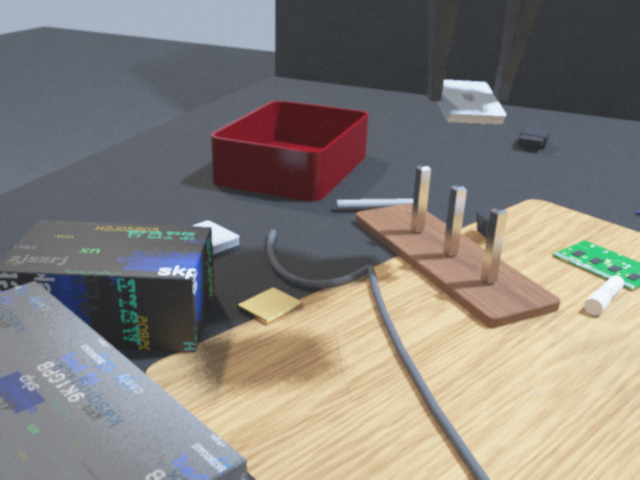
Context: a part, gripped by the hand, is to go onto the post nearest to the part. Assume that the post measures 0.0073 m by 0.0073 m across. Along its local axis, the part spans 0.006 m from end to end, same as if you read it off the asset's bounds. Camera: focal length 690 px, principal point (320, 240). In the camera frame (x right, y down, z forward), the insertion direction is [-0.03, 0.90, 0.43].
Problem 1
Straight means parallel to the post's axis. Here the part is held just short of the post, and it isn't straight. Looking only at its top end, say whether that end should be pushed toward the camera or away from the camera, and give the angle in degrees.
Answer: Away from the camera, 16°

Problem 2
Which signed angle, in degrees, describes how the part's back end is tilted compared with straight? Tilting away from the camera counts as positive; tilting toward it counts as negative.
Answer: -16°

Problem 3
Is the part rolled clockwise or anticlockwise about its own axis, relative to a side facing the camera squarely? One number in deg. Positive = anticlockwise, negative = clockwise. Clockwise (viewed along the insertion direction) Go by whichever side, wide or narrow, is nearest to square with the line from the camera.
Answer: 29

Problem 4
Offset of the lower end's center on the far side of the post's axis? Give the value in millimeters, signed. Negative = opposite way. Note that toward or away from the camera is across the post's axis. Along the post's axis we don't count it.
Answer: 2.3

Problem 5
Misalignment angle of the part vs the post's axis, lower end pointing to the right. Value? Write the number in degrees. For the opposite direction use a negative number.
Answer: -12

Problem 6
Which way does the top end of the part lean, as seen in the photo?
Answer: Right

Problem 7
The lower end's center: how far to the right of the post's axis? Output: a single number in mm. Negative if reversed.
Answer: -2.0

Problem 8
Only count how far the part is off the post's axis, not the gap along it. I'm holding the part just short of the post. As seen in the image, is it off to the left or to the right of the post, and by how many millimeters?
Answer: To the left, 2.0 mm

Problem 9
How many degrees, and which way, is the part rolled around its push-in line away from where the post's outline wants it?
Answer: 14° clockwise.
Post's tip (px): (458, 185)
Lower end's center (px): (465, 105)
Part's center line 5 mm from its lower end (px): (468, 99)
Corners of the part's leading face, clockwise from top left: (429, 88), (482, 91), (503, 124), (447, 122)
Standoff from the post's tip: 51.9 mm
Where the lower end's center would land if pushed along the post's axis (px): (455, 184)
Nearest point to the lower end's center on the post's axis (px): (468, 107)
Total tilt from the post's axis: 20°
